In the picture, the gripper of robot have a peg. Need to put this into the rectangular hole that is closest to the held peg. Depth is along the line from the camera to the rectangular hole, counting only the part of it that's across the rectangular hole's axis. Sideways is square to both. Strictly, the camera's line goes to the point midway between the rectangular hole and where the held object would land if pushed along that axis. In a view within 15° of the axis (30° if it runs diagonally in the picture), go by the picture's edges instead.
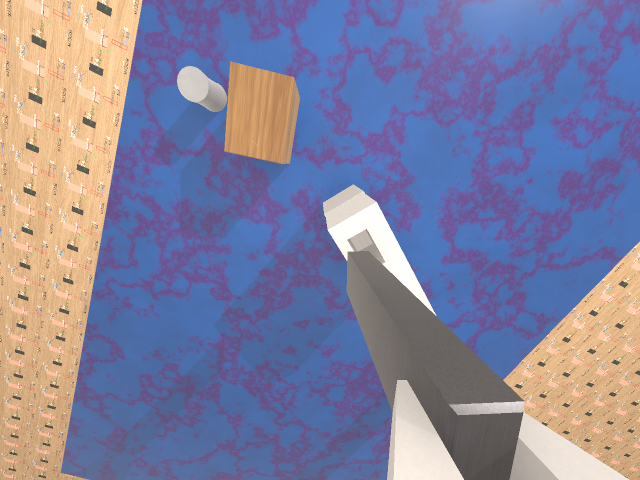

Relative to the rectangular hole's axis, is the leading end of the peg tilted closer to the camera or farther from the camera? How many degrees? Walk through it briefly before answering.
If it were straight, the peg would be seen about 28° from end-on
It's seen about 22° from end-on
Its tail end leans 28 - 22 = 6° closer to the camera, so its leading end points farther from the camera
Answer: 6° farther

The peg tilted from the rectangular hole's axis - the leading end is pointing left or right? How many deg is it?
5° left

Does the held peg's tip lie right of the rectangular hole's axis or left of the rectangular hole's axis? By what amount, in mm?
12.7 mm left

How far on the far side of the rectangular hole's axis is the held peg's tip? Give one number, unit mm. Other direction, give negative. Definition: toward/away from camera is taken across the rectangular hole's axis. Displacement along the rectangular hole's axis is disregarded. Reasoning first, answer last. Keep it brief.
Leading end at (357, 271), rectangular hole at (366, 251)
Gap along the axis ≈ 14.7 mm
Pushed straight in, it lands at (354, 262)
Its miss has a component of 5.9 px farther from the camera
Scale that way ≈ 1.14 px/mm
Offset = 5.9 / 1.14 = 5.2 mm
Answer: 5.2

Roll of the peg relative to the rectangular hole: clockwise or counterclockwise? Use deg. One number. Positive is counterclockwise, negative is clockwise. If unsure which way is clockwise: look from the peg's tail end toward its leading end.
-31

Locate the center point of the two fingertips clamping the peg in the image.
(430, 394)

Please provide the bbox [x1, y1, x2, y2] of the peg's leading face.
[347, 252, 366, 289]

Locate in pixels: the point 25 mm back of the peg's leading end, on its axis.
(365, 284)

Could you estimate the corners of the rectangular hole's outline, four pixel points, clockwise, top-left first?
(346, 239), (366, 228), (385, 262), (366, 272)

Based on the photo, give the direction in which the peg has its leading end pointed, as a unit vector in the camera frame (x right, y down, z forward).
[-0.05, -0.20, 0.98]

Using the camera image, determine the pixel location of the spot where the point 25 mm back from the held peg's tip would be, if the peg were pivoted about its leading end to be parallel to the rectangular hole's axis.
(363, 288)

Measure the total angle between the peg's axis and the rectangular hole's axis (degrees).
8
